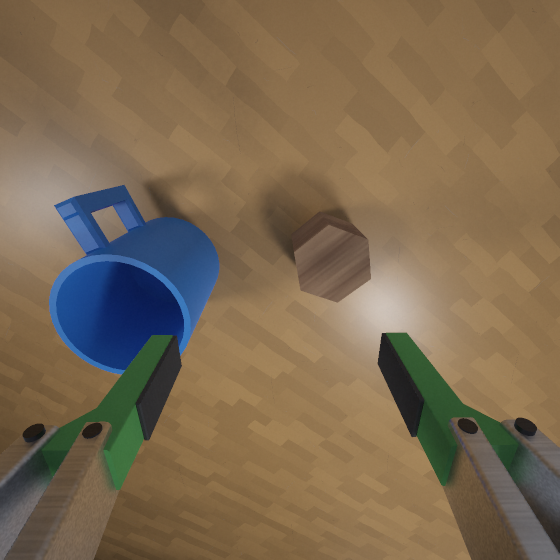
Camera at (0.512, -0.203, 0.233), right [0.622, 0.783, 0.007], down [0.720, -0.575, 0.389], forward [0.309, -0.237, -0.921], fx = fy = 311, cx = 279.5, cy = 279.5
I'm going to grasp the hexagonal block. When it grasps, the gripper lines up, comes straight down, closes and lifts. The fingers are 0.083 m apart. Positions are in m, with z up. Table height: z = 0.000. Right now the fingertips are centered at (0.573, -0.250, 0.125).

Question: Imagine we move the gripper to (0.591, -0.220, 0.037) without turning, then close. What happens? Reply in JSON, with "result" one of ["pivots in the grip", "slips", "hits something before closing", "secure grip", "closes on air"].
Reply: {"result": "secure grip"}
